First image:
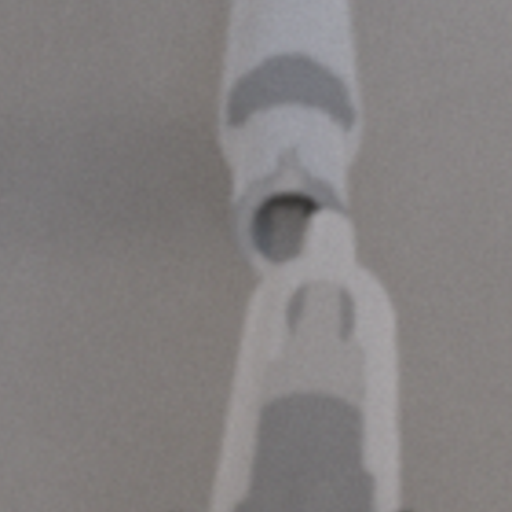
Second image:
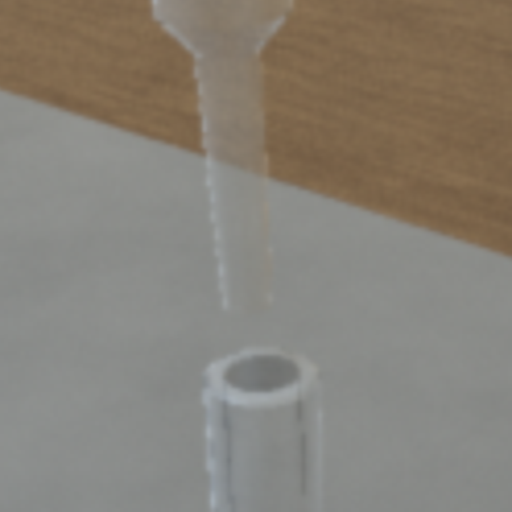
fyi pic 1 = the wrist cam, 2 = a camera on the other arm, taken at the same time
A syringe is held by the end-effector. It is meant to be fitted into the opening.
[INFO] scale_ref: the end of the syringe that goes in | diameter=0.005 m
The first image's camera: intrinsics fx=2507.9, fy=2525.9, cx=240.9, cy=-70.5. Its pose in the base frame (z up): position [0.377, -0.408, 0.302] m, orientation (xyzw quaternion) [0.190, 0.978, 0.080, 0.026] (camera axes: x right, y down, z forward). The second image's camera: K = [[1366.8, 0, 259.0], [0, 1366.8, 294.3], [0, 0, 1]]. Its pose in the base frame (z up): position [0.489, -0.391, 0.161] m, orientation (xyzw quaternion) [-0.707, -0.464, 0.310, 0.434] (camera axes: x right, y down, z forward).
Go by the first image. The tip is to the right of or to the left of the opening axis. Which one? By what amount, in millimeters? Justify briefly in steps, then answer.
Tip at (327, 235), opening at (289, 229)
Gap along the axis ≈ 4.9 mm
Pushed straight in, it lands at (327, 217)
Its miss has a component of 37.7 px right
Scale that way ≈ 12.51 px/mm
Offset = 37.7 / 12.51 = 3.0 mm
Answer: Right, 3.0 mm

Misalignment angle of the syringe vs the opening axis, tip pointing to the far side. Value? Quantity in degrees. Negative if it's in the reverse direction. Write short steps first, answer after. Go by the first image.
If it were straight, the syringe would be seen about 16° from end-on
It's seen about 15° from end-on
Its tail end leans 16 - 15 = 1° to the near side, so its tip points to the far side
Answer: +1

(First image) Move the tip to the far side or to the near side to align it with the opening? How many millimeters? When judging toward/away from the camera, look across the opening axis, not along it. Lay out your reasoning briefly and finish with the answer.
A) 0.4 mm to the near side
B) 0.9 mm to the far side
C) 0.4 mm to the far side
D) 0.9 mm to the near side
The first image: tip at (327, 235), opening at (289, 229)
The second image: tip at (247, 303), opening at (261, 373)
Let g be the gap along the axis, d the offset away from the first image's camera, and s the offset to the right in the first image
s ≈ 3.0 mm
In the first image it looks 0.4 mm out along the axis: 0.28 g + 0.96 d - 0.03 s = 0.4
In the second image it looks 5.7 mm out along the axis: 0.88 g + 0.01 d + 0.48 s = 5.7
Solving: g = 4.9 mm, d = -0.9 mm
Answer: B

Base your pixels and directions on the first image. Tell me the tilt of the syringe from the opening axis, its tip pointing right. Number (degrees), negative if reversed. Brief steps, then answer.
Tip at (327, 235)
50 mm back along its center line: (310, 456)
If it were straight, that would be at (340, 481)
The difference has a component of 29.3 px left
At about 17.16 px/mm, that's 29.3 / 17.16 = 1.7 mm
Its tail end leans asin(1.7 / 50) = 2° that way, so its tip points right
Answer: +2
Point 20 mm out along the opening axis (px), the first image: (289, 308)
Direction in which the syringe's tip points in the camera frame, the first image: [0.05, -0.14, 0.99]
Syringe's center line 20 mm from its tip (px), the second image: (228, 68)
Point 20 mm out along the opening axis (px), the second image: (252, 139)
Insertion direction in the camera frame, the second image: [0.04, 0.90, 0.43]
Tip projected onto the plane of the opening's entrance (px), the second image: (249, 356)
